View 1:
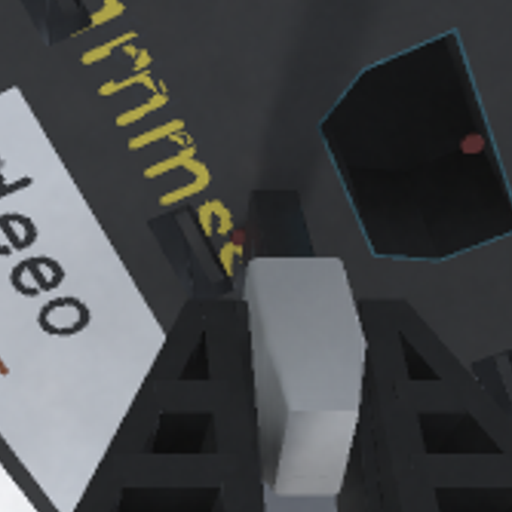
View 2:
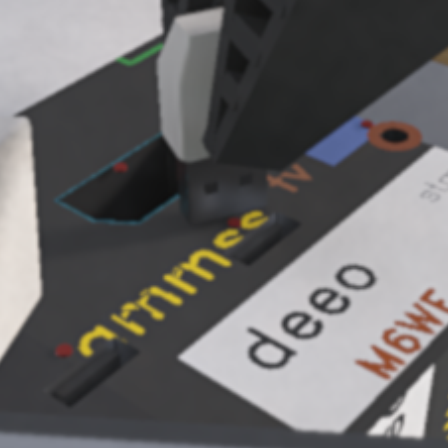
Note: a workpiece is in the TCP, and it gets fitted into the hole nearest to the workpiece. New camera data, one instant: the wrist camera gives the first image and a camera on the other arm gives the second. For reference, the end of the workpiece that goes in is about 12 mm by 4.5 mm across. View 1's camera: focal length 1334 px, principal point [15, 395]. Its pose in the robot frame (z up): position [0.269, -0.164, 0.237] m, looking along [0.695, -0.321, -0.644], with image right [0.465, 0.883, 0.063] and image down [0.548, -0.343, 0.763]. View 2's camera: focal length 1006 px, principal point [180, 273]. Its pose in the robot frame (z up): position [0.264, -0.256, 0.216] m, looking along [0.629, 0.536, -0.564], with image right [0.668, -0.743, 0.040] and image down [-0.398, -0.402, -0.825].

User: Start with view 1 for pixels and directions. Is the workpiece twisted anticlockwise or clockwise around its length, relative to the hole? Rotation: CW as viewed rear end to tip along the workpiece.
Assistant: Clockwise
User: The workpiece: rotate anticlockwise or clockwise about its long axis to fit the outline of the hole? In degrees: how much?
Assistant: Anticlockwise, 28°
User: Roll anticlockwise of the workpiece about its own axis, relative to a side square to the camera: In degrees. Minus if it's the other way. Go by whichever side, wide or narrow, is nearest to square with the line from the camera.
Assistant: -17
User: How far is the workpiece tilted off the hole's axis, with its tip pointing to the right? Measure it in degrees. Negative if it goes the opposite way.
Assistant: 0
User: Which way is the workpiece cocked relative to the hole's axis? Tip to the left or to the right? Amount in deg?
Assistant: 0°
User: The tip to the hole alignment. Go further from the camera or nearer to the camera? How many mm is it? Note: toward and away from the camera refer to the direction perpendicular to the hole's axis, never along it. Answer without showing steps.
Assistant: Further, 1 mm
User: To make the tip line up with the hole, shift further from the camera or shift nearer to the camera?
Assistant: Further
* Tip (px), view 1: [265, 239]
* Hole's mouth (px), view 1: [192, 256]
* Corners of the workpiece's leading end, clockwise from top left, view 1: [250, 188], [297, 188], [280, 288], [235, 288]
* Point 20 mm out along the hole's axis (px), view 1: [213, 392]
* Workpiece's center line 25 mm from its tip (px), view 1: [306, 417]
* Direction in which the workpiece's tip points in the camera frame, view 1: [0.00, -0.68, 0.73]
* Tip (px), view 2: [223, 208]
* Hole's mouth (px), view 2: [263, 238]
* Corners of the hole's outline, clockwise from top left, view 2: [222, 252], [276, 211], [302, 223], [248, 266]
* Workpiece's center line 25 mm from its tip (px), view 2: [219, 50]
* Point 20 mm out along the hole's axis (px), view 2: [263, 114]
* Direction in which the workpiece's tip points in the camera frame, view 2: [0.05, 0.76, 0.64]
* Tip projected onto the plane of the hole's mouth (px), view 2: [224, 217]
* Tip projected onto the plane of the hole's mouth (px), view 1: [263, 230]
